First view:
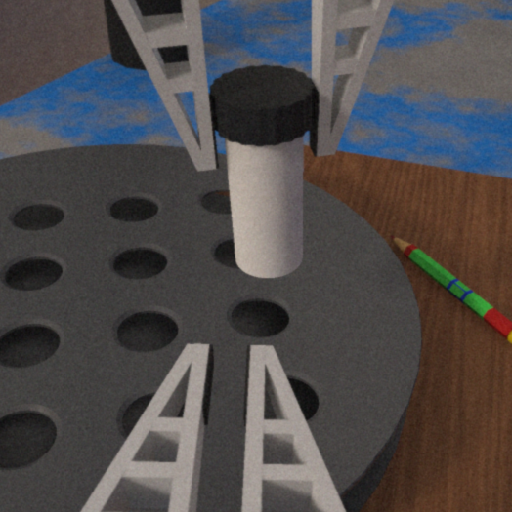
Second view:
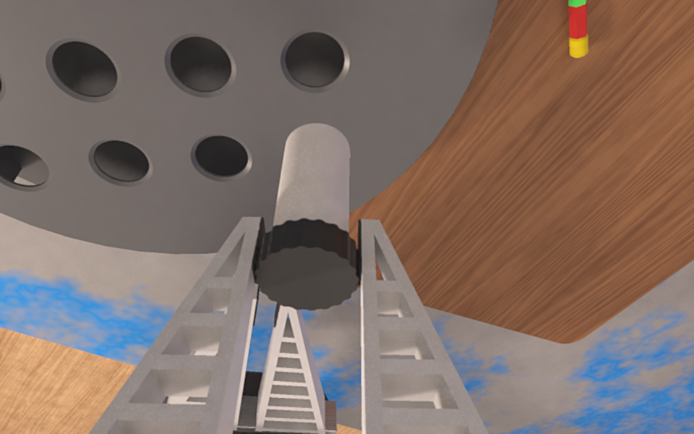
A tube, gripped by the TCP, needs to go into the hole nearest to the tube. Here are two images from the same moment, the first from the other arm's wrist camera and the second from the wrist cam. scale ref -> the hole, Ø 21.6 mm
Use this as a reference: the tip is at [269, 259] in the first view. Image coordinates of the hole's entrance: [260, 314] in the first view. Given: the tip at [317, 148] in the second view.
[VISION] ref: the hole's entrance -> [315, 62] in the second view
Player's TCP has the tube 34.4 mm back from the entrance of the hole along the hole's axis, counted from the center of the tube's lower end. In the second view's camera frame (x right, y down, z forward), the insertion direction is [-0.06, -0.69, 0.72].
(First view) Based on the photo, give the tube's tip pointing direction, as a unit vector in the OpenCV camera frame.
[0.03, 0.70, 0.72]
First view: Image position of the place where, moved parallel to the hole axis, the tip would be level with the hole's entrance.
[266, 338]
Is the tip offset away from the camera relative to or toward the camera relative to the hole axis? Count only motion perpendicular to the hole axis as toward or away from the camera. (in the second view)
away
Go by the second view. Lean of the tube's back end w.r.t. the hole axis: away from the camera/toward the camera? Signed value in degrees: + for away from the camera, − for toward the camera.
1
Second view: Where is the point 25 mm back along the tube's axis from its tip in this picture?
[313, 200]
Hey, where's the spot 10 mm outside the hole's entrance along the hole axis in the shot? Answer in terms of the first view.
[261, 293]
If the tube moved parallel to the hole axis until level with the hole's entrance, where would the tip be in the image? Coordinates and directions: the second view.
[315, 94]
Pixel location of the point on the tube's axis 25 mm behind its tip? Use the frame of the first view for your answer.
[266, 189]
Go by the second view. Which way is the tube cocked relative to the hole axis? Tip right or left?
right
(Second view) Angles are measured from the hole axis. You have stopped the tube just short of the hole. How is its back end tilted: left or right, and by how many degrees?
Left, 4°
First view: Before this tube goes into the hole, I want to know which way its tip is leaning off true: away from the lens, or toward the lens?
Away from the lens
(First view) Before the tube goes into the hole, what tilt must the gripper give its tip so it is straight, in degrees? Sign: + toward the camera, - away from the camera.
+2°
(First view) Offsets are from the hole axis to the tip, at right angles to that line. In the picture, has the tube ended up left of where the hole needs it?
No
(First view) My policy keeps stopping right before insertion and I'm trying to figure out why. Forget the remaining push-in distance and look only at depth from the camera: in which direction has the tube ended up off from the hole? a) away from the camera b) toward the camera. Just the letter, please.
b
